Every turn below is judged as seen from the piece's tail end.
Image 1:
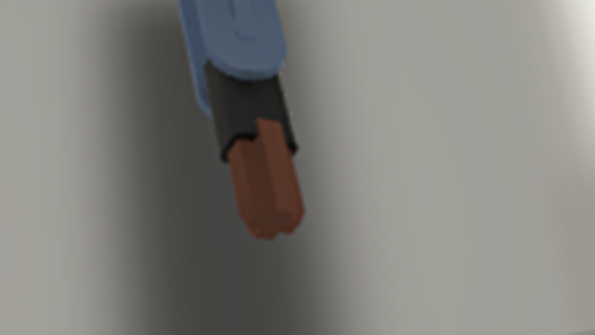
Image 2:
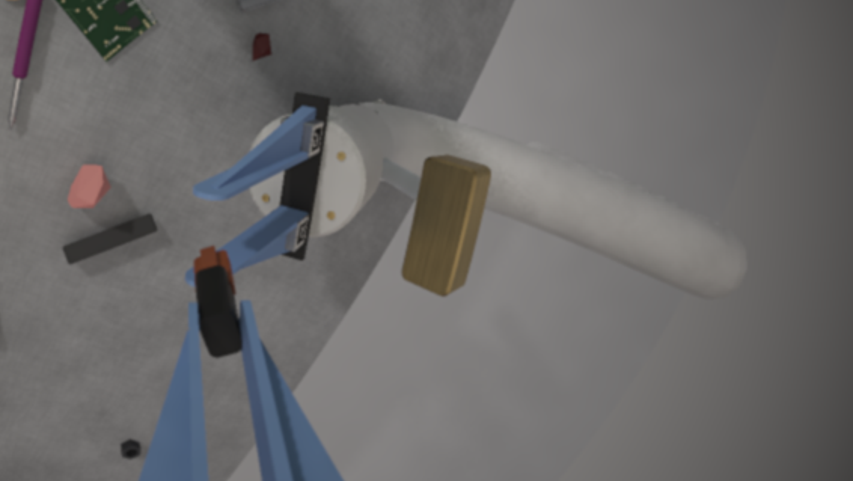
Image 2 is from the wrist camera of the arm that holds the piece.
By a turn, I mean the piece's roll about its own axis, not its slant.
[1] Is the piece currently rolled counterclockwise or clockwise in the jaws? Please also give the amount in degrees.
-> 16 degrees counterclockwise
